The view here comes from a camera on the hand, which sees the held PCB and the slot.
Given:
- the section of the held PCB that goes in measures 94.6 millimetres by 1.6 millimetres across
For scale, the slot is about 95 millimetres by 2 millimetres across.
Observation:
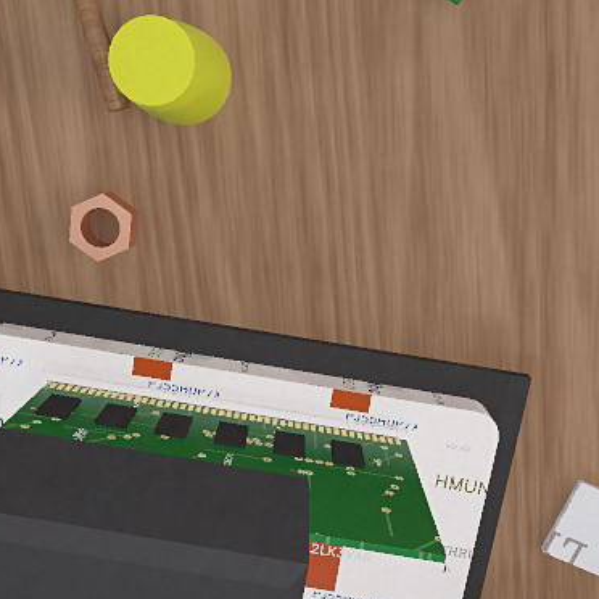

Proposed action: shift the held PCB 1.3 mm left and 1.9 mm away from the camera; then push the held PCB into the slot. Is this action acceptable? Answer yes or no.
Yes. It's already straight, so go ahead.

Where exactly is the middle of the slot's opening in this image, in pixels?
(222, 412)

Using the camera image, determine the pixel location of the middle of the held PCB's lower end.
(226, 413)

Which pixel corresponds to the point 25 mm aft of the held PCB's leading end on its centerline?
(215, 454)

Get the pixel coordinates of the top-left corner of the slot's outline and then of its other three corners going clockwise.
(54, 381), (391, 436), (389, 443), (54, 388)

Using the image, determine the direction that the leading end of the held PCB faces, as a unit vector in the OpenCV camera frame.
[0.04, -0.17, 0.98]

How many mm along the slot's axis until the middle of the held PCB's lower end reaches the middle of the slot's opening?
4.3 mm

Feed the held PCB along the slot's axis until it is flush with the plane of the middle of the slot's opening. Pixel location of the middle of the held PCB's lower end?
(228, 407)

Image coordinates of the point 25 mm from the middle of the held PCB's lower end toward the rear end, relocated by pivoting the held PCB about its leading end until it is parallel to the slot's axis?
(214, 455)

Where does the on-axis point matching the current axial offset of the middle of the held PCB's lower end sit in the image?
(220, 418)

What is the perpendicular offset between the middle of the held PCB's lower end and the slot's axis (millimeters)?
2.3 mm
